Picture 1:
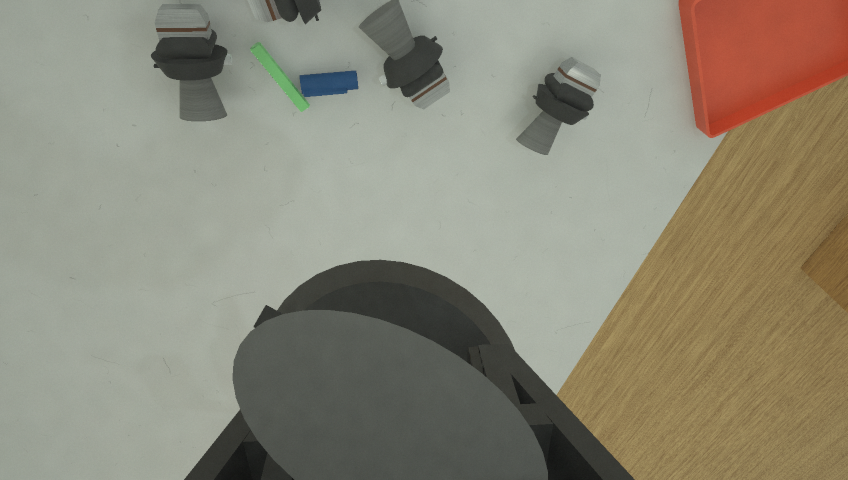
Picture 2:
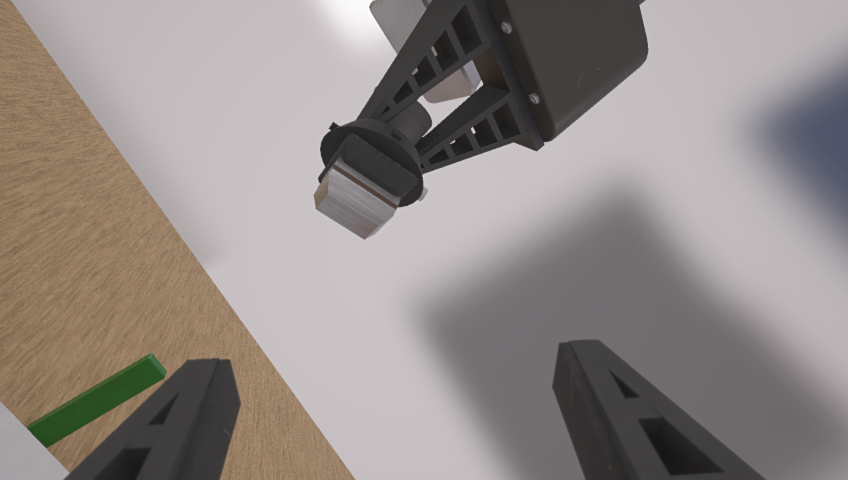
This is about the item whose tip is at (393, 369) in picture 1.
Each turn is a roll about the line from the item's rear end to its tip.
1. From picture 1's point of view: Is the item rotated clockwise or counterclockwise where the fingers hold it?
clockwise
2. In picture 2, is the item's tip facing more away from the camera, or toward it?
toward
